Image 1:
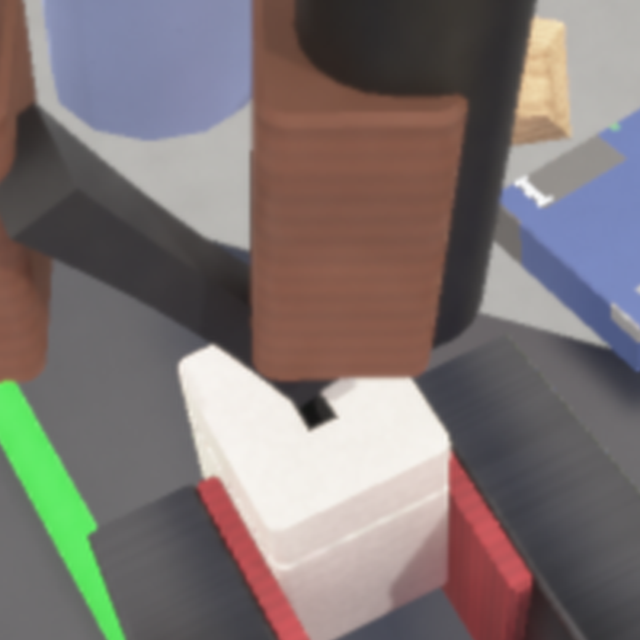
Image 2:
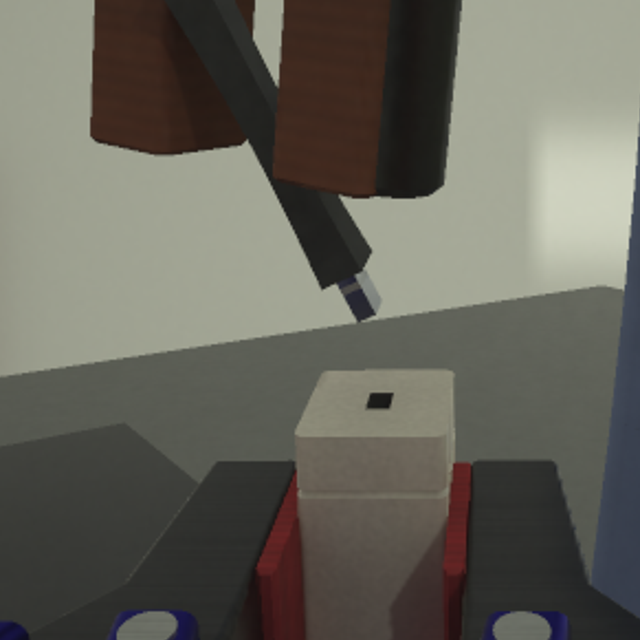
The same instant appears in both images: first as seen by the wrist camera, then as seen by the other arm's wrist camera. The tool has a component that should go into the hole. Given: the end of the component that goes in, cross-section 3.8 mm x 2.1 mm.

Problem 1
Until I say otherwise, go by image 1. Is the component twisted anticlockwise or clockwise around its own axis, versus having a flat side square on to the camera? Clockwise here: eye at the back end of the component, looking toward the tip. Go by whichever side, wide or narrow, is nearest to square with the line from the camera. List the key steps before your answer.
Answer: Across its tip, its midline runs from (323, 381) to (347, 365)
Square to the camera, that would run from (327, 385) to (343, 360)
So it's rolled about 25° clockwise
Final answer: Clockwise
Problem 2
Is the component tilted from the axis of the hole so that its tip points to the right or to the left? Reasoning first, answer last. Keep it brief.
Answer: Tip at (335, 373)
30 mm back along its center line: (109, 226)
If it were straight, that would be at (308, 86)
The difference has a component of 212.0 px to the left
At about 18.14 px/mm, that's 212.0 / 18.14 = 11.7 mm
Its back end leans asin(11.7 / 30) = 23° that way, so its tip points to the right
Final answer: Right
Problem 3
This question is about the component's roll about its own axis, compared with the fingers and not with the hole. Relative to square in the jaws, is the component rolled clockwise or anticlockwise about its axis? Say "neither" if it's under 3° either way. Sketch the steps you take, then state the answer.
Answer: Across its tip, its midline runs from (323, 381) to (347, 365)
Square in the fingers, that would run from (322, 375) to (349, 371)
So it's rolled about 26° anticlockwise
Final answer: Anticlockwise
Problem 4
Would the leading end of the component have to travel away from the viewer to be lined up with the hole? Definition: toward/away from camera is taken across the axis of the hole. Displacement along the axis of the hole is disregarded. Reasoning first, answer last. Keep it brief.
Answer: Image 1: tip at (335, 373), hole at (311, 403)
Image 2: tip at (370, 311), hole at (379, 400)
Let g be the gap along the axis, d the offset away from image 1's camera, and s the offset to the right in image 1
s ≈ 2.0 mm
In image 1 it looks 1.9 mm out along the axis: 0.52 g + 0.86 d - 0.01 s = 1.9
In image 2 it looks 8.7 mm out along the axis: 0.91 g + 0.35 d - 0.2 s = 8.7
Solving: g = 11.9 mm, d = -5.0 mm
Final answer: Yes
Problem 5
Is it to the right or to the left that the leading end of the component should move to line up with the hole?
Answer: Left
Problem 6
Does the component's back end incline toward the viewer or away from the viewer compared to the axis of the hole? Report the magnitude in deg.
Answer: 12° toward
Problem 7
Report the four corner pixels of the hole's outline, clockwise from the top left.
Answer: (285, 390), (312, 377), (337, 417), (309, 430)
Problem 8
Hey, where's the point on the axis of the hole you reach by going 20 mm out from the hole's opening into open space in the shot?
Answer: (292, 250)
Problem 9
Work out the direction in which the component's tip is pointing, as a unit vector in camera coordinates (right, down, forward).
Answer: [0.46, 0.28, 0.84]
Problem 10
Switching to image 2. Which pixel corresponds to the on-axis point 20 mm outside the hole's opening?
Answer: (374, 219)
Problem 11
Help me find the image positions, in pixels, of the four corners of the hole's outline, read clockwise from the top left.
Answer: (371, 393), (392, 393), (388, 408), (366, 408)
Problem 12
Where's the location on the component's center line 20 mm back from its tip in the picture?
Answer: (274, 135)
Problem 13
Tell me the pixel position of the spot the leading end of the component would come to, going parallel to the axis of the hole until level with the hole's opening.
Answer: (373, 422)
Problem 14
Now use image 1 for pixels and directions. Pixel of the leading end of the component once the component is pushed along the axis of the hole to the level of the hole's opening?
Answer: (343, 456)
